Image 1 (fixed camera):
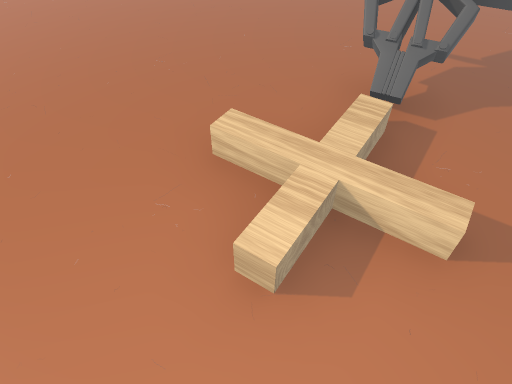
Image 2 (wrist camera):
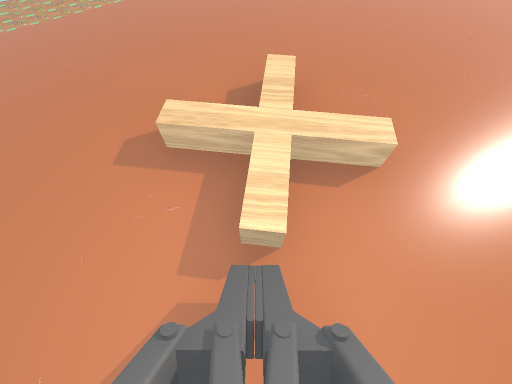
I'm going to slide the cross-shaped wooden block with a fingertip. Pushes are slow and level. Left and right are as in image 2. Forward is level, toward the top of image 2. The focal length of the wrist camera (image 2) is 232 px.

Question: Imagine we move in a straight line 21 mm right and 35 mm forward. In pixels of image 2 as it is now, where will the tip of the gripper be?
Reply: (297, 207)

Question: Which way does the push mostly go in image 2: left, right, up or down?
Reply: up

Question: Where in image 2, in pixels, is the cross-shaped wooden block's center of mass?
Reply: (273, 133)

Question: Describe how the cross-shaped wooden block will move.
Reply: It slides, and turns counterclockwise by about 10° (seen from above).
